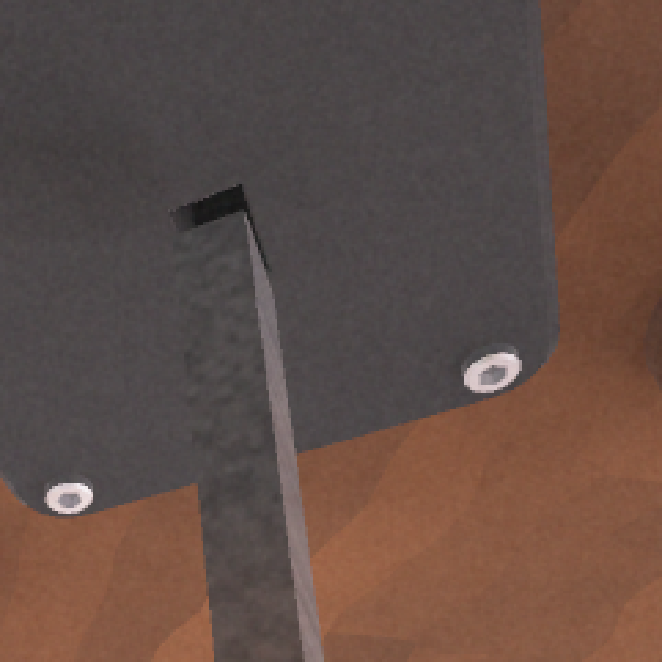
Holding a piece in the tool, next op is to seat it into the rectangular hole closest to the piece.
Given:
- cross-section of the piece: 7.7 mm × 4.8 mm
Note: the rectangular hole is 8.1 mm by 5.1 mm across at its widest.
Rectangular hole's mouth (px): [220, 242]
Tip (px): [224, 266]
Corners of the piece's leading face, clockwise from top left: [171, 236], [244, 209], [273, 294], [205, 317]
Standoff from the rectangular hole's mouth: 7.3 mm
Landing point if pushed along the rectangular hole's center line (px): [214, 186]
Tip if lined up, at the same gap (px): [230, 320]

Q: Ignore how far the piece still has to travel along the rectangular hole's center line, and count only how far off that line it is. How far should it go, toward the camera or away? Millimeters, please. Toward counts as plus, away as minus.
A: -4.9 mm

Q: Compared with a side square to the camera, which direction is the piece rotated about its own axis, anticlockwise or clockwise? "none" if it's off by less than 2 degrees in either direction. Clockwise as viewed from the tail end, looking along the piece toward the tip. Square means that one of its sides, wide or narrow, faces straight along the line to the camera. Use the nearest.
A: Anticlockwise
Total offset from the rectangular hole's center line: 4.9 mm
